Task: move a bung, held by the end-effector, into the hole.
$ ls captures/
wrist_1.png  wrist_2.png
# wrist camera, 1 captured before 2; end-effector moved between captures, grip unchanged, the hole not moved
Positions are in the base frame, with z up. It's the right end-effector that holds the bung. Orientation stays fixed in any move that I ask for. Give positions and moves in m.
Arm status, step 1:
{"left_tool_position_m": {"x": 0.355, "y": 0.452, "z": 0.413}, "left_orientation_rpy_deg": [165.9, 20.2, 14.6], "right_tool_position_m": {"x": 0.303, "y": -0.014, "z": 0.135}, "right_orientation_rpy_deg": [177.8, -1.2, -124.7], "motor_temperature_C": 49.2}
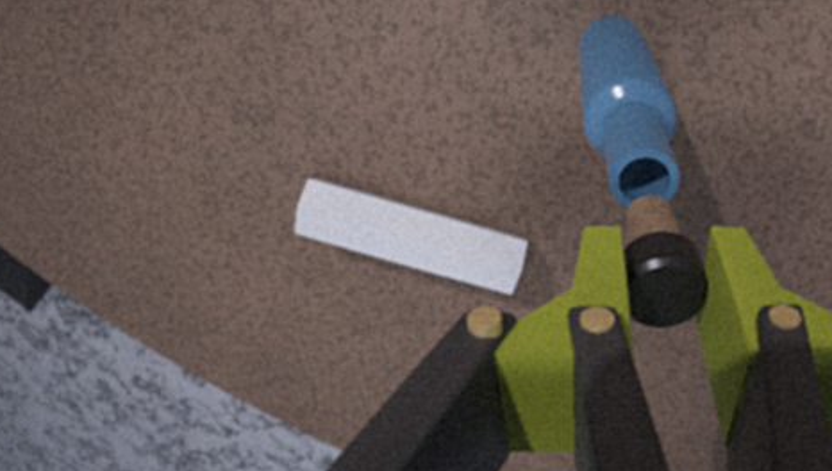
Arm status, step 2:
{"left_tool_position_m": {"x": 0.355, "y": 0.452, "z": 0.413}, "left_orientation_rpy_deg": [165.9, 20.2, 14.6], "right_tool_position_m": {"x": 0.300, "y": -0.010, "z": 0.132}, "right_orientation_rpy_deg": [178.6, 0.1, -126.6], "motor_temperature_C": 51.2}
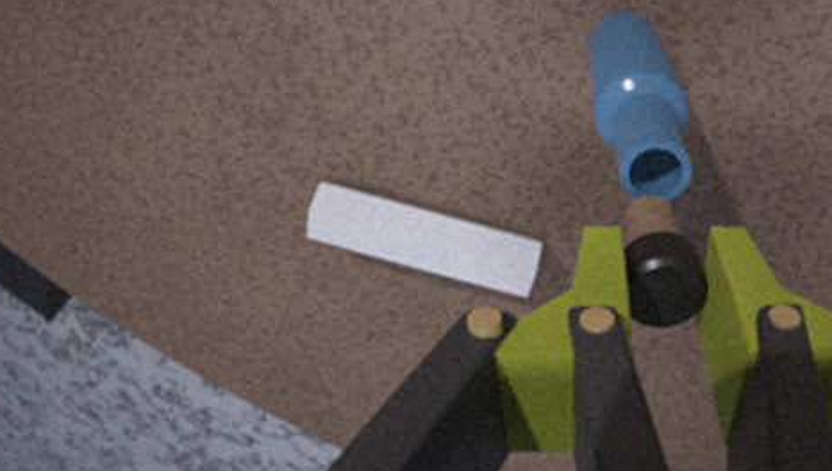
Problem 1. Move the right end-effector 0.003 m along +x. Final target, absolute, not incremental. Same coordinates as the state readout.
{"x": 0.303, "y": -0.010, "z": 0.132}
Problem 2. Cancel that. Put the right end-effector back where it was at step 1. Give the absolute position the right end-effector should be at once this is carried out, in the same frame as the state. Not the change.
{"x": 0.303, "y": -0.014, "z": 0.135}
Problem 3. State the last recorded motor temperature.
51.2 C
